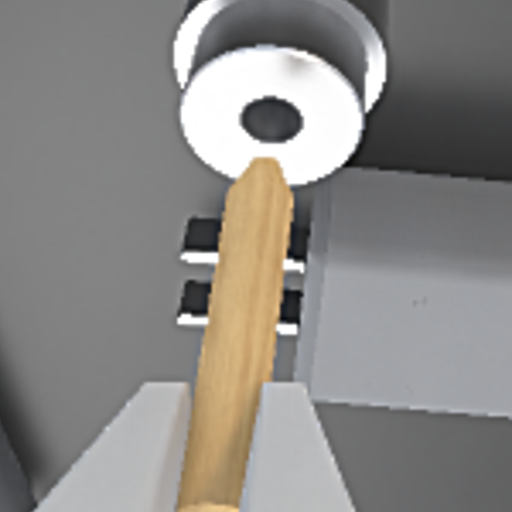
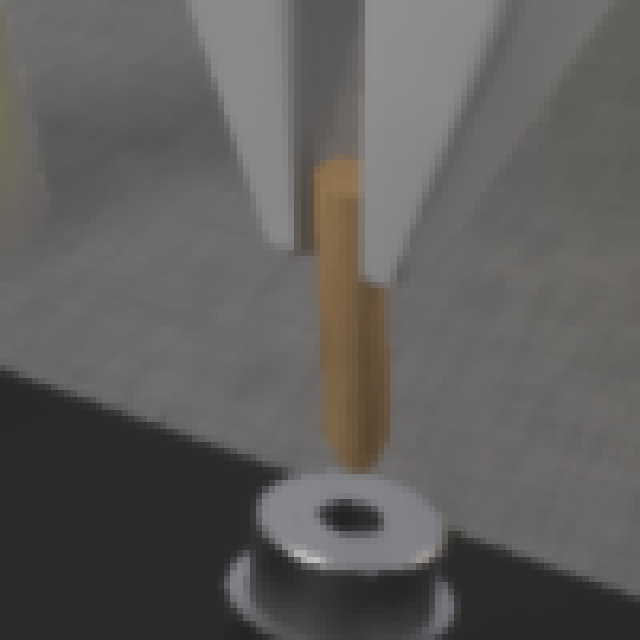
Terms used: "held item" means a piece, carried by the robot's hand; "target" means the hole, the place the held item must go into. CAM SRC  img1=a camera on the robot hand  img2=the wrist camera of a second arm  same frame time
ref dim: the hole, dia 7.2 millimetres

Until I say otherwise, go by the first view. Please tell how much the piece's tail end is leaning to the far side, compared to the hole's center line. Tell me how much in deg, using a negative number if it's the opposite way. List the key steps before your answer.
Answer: If it were straight, the piece would be seen about 45° from end-on
It's seen about 58° from end-on
Its tail end leans 58 - 45 = 13° to the far side, so its leading end points to the near side
Answer: 13

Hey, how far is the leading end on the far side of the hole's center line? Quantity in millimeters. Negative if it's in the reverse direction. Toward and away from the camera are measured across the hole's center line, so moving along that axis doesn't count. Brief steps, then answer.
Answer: The first view: leading end at [265, 163], hole at [271, 120]
The second view: leading end at [359, 463], hole at [351, 517]
Let g be the gap along the axis, d the offset away from the first view's camera, and s the offset to the right in the first view
s ≈ 0.1 mm
In the first view it looks 4.4 mm out along the axis: 0.69 g + 0.73 d = 4.4
In the second view it looks 5.7 mm out along the axis: 0.87 g - 0.39 d - 0.31 s = 5.7
Solving: g = 6.5 mm, d = -0.1 mm
Answer: -0.1
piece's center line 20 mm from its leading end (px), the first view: [239, 345]
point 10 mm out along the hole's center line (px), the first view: [260, 187]
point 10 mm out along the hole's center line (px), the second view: [362, 434]
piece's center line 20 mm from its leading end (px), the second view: [353, 308]
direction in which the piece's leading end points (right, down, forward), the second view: [0.07, 0.81, 0.58]
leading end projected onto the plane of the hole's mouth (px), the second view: [352, 517]
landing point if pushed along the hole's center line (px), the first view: [272, 120]
